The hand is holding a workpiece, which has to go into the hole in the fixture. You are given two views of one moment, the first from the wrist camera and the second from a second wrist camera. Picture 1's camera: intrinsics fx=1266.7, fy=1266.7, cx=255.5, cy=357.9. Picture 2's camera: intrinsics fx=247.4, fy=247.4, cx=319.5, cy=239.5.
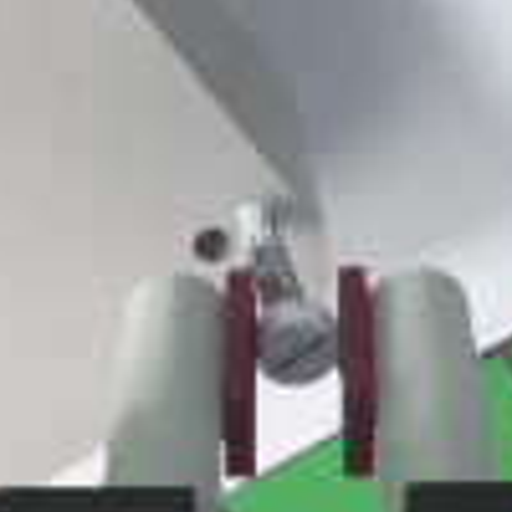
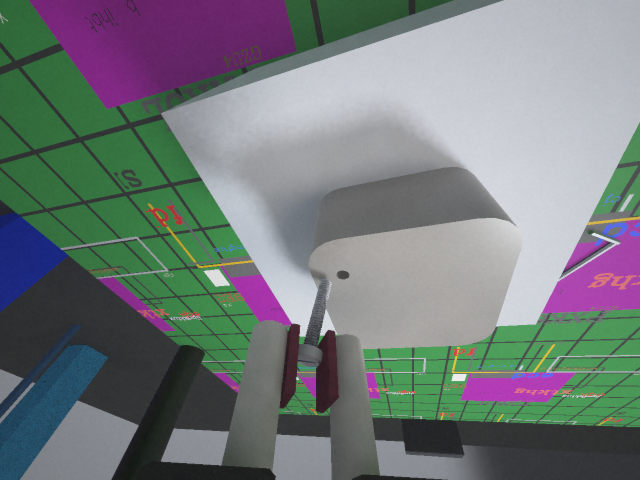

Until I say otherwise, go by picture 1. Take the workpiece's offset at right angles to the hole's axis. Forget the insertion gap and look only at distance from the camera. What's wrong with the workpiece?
Too close to the camera.

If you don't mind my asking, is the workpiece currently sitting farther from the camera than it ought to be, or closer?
closer

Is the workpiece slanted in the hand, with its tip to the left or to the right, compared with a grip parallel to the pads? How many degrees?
10° left

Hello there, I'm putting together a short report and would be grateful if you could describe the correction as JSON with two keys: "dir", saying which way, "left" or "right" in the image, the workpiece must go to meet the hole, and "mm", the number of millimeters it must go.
{"dir": "left", "mm": 4.4}

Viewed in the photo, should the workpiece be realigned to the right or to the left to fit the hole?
Left

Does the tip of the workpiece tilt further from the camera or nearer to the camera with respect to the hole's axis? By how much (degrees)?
5° further

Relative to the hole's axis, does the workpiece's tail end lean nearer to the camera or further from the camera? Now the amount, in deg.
5° nearer

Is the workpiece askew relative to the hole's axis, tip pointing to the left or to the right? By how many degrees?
6° left
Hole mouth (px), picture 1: [213, 245]
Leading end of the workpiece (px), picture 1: [253, 218]
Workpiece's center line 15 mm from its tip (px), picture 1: [279, 292]
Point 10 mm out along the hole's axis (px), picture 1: [216, 302]
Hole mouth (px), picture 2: [342, 275]
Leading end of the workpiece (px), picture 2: [326, 282]
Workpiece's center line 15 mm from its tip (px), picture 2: [315, 324]
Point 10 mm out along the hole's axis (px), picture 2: [342, 300]
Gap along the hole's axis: 1.5 mm
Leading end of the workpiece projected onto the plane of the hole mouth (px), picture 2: [326, 278]
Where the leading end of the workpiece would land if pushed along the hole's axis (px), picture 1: [253, 210]

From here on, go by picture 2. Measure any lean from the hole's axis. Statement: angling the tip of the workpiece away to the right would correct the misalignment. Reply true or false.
false

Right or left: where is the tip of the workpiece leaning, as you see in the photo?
right

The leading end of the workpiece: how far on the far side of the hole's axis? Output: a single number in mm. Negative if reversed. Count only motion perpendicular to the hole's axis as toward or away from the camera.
2.5

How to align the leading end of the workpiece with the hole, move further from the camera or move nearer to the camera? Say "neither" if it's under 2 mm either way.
Nearer

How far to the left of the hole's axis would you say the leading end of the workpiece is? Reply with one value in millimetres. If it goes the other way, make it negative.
5.4

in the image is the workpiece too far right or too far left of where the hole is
too far left
